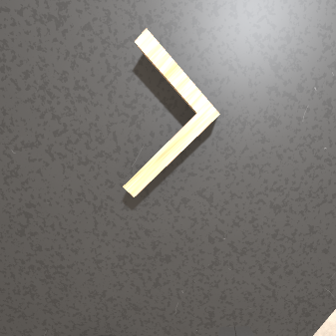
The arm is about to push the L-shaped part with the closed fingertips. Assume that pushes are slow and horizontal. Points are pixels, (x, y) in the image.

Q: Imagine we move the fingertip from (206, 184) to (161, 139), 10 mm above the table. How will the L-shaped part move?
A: It slides, and turns clockwise by about 20° (seen from above).
